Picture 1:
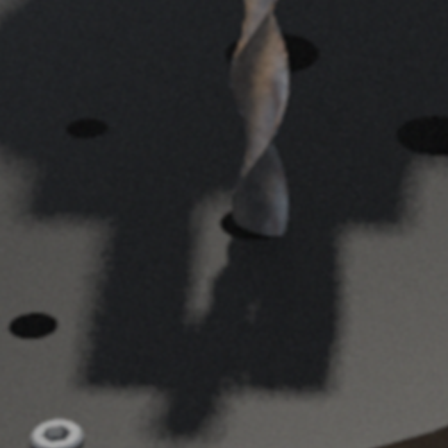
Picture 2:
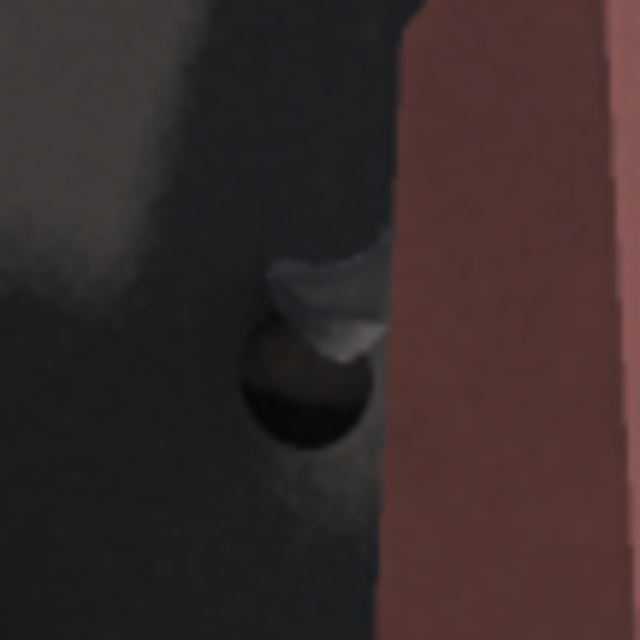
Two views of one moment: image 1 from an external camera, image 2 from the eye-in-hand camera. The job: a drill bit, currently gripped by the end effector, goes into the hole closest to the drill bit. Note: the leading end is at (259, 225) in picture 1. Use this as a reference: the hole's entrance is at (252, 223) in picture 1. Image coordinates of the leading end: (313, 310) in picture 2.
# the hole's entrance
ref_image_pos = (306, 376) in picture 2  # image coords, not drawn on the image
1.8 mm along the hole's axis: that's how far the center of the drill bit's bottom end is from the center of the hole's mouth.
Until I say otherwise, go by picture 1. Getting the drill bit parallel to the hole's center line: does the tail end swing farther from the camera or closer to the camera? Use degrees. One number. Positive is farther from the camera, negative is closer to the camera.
0
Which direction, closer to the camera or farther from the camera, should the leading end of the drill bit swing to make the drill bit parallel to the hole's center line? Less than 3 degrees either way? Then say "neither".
neither
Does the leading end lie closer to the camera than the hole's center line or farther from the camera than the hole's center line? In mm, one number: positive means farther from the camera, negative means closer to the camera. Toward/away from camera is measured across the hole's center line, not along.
-4
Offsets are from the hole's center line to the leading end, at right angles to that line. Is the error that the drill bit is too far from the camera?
No
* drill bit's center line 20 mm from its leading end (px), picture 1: (259, 107)
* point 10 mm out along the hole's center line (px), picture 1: (251, 165)
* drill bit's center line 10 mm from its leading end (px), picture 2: (383, 275)
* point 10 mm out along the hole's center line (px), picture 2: (376, 344)
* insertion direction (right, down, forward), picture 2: [-0.57, 0.35, 0.74]
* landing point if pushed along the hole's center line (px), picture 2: (301, 316)
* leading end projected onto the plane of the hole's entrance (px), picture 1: (260, 236)
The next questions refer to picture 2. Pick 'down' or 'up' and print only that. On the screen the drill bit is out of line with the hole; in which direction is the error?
up
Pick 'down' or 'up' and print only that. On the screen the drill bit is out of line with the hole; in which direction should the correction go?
down
